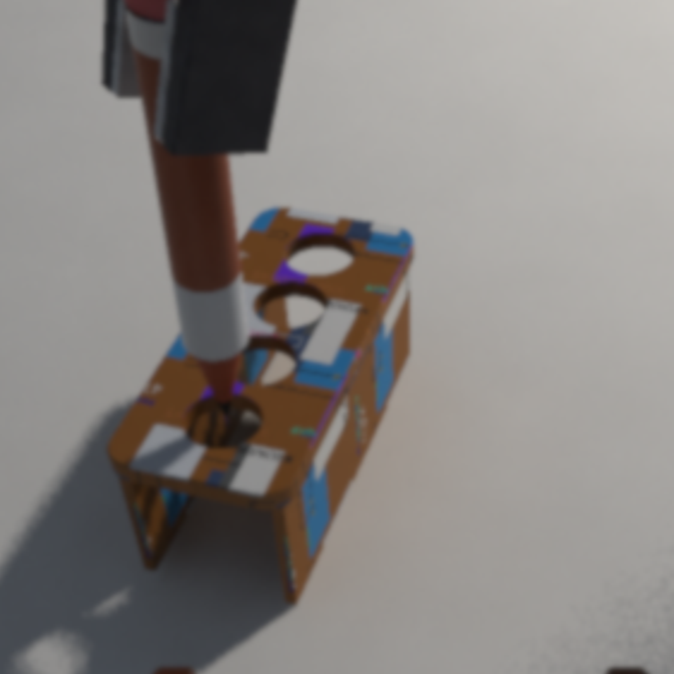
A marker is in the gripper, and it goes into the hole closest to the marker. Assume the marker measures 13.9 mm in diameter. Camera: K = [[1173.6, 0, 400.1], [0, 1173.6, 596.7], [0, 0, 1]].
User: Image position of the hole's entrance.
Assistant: (222, 420)
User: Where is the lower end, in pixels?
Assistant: (225, 413)
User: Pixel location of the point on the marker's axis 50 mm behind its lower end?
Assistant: (200, 228)
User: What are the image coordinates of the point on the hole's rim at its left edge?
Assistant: (182, 426)
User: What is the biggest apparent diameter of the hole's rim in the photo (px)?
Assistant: 82 px
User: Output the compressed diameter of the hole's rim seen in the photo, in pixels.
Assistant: 55 px
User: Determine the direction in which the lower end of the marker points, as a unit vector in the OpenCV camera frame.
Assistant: [-0.02, 0.58, 0.82]
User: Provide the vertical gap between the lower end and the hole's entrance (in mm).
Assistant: 1 mm
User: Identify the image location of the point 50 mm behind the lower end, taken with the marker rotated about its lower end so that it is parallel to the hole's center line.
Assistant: (192, 219)
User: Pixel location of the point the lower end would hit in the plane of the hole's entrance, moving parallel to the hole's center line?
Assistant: (226, 418)
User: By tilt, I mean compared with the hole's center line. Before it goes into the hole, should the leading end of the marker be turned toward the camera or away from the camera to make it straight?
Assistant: toward
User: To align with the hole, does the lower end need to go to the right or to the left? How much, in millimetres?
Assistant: left, 1 mm
